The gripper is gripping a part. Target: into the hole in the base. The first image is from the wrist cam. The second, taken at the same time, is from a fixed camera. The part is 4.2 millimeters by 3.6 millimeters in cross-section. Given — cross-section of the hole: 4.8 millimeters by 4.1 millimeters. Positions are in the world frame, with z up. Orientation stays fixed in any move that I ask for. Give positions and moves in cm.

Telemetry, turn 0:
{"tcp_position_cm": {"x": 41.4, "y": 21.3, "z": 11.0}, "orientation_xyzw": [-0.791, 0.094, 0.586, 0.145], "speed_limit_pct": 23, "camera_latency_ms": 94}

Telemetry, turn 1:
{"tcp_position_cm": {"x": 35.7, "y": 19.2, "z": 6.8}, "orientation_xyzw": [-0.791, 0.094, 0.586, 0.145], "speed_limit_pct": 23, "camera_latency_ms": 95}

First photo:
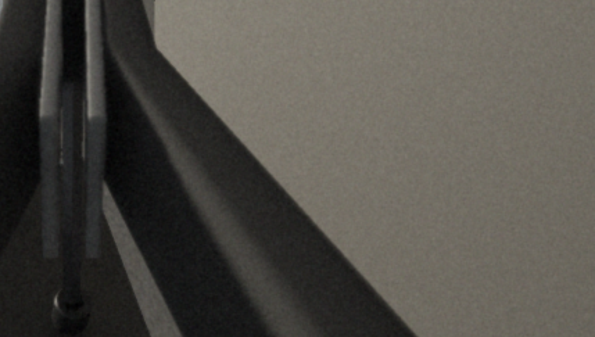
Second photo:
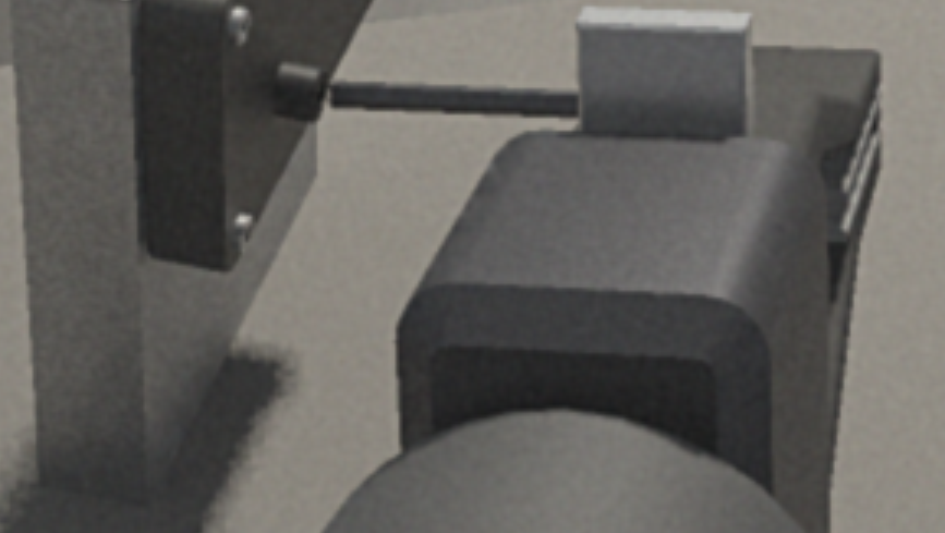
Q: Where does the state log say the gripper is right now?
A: {"x": 35.7, "y": 19.2, "z": 6.8}
